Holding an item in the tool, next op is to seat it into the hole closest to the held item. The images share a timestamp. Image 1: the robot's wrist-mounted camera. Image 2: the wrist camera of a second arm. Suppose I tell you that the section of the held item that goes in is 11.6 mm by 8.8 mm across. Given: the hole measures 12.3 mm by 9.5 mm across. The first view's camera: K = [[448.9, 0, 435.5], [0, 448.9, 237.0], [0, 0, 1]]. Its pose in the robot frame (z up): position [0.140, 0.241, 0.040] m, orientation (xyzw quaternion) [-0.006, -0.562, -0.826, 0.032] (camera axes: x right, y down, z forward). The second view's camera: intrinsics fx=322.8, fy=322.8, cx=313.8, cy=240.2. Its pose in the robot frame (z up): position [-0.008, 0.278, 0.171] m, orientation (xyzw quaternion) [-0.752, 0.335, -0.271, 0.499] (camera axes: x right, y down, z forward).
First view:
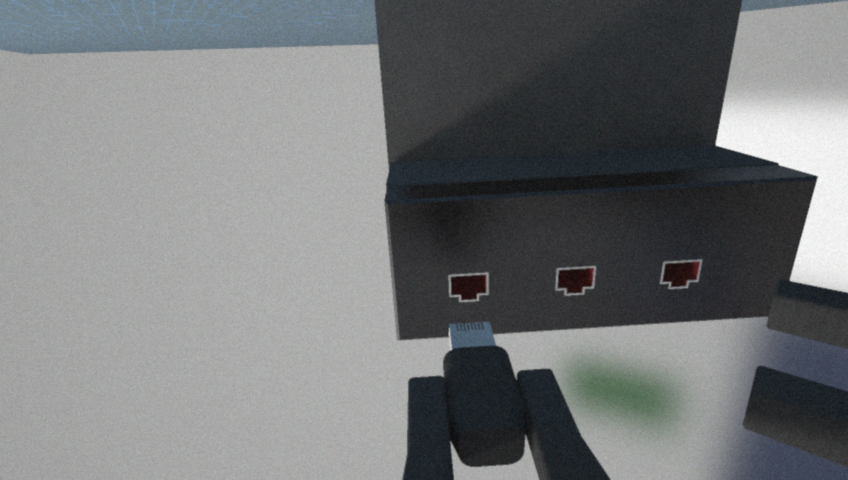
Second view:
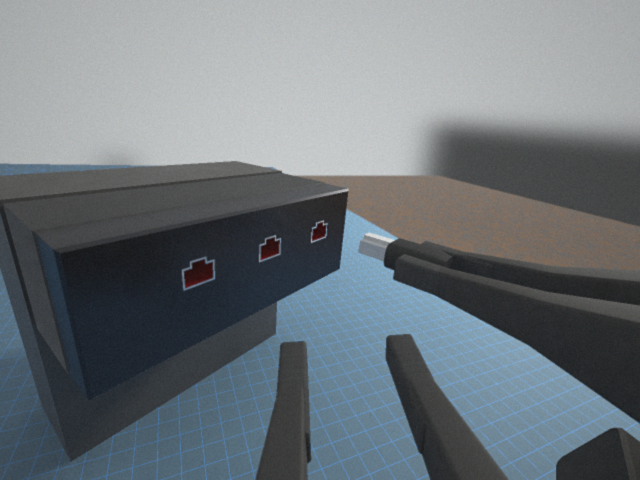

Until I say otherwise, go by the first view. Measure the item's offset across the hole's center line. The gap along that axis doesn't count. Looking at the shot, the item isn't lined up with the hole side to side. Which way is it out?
Left
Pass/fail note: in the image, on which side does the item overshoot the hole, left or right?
Left
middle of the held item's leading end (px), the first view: (469, 332)
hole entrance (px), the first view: (468, 284)
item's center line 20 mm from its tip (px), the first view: (478, 378)
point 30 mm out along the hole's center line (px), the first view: (480, 334)
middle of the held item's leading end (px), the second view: (364, 243)
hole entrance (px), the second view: (319, 232)
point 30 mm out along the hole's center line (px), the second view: (366, 248)
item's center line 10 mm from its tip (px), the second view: (382, 249)
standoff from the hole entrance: 27 mm
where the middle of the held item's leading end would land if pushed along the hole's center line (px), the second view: (322, 229)
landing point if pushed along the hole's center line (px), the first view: (460, 288)
